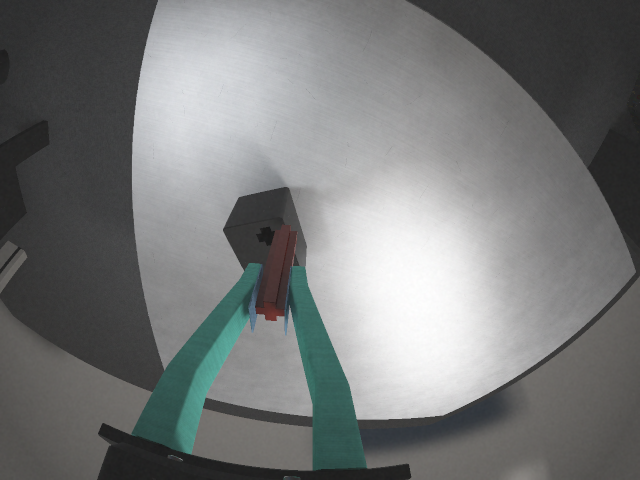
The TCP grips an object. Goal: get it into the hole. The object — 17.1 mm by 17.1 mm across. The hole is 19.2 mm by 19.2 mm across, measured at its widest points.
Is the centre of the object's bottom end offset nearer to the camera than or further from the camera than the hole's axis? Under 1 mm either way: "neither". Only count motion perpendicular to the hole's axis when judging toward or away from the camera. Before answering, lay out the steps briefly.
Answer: Tip at (286, 233), hole at (268, 236)
Gap along the axis ≈ 8.3 mm
Pushed straight in, it lands at (287, 227)
Its miss has a component of 12.7 px nearer to the camera
Scale that way ≈ 0.96 px/mm
Offset = 12.7 / 0.96 = 13.2 mm
Answer: nearer
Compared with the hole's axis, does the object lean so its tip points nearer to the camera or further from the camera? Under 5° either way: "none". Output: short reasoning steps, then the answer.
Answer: If it were straight, the object would be seen about 38° from end-on
It's seen about 35° from end-on
Its back end leans 38 - 35 = 3° nearer to the camera, so its tip points further from the camera
Answer: none
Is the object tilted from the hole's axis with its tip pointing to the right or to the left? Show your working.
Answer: Tip at (286, 233)
50 mm back along its center line: (276, 278)
If it were straight, that would be at (279, 281)
The difference has a component of 2.7 px to the left
At about 1.56 px/mm, that's 2.7 / 1.56 = 1.7 mm
Its back end leans asin(1.7 / 50) = 2° that way, so its tip points to the right
Answer: right
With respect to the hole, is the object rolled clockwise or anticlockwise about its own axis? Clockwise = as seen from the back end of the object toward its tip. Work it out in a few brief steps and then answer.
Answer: Across its tip, its midline runs from (275, 233) to (297, 234)
Matched to the hole, that would run from (276, 235) to (296, 232)
So it's rolled about 16° clockwise
Answer: clockwise
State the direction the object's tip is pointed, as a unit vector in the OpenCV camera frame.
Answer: [0.02, -0.58, 0.82]
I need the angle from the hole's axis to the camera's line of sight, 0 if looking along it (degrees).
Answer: 39°
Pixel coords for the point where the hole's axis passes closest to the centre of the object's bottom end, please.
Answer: (266, 242)
